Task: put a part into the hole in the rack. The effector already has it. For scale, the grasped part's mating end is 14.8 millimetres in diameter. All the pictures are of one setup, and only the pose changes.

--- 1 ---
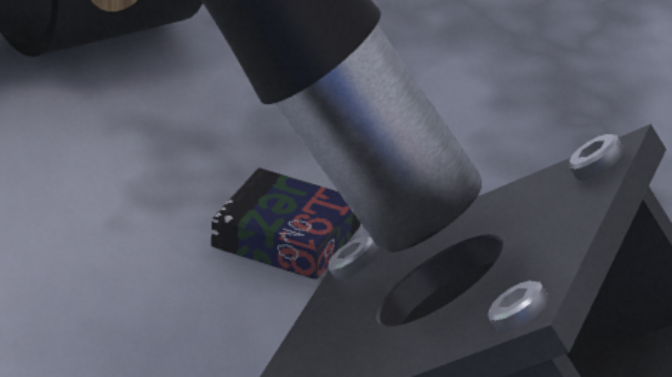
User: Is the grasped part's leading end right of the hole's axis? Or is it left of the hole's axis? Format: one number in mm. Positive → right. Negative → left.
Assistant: 3.5
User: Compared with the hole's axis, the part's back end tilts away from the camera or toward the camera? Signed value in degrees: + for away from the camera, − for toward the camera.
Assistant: 0
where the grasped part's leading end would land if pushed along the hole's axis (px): (457, 253)

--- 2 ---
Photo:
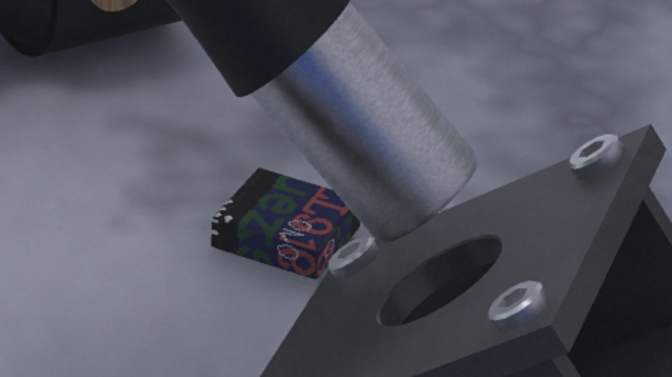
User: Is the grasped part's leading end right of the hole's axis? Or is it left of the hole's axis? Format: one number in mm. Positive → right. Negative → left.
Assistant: 4.1
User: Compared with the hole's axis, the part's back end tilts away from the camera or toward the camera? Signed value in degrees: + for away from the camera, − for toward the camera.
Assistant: 2
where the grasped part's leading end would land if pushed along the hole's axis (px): (482, 281)

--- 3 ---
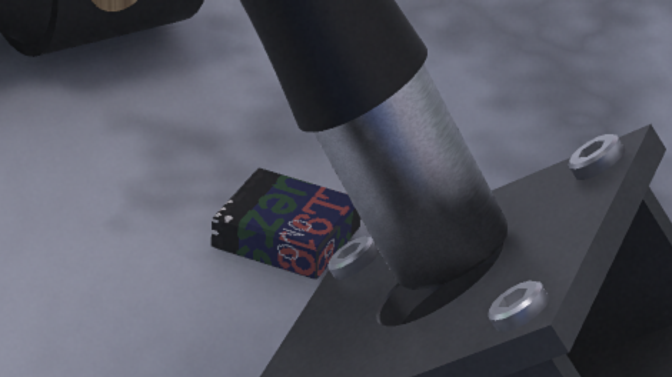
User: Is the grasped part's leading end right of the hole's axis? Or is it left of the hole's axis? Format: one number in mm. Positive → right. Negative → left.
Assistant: 3.0
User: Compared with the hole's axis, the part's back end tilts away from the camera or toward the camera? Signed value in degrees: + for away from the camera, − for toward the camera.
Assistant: -3
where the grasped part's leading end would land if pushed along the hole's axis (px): (458, 262)

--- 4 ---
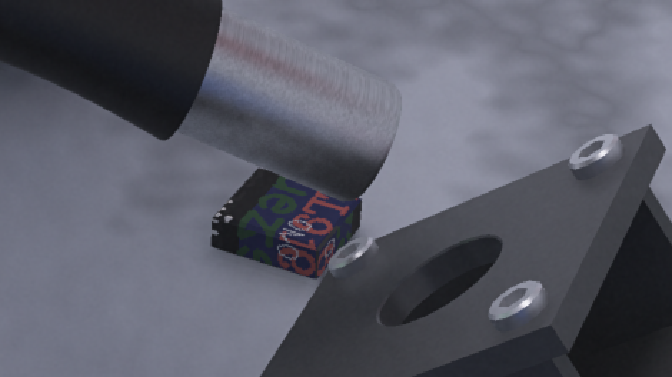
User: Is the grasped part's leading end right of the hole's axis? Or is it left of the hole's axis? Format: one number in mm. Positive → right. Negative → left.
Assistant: 2.2
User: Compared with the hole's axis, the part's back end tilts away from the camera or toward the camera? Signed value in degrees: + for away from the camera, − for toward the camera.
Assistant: -6
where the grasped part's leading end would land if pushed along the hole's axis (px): (453, 267)

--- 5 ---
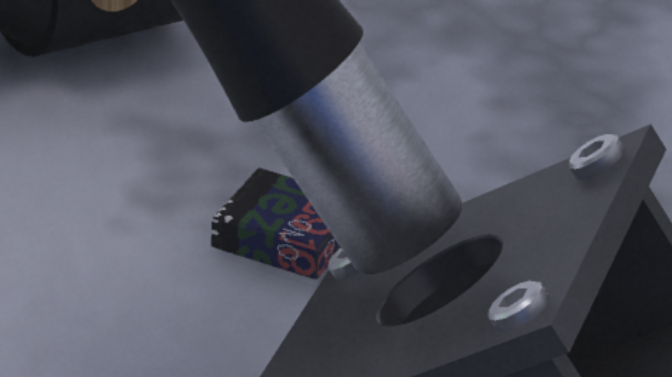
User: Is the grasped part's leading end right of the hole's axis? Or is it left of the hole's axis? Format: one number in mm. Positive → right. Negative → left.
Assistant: 0.0
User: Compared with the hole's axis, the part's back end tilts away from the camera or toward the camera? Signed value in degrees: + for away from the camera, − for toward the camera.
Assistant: 0
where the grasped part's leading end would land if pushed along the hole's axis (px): (439, 279)
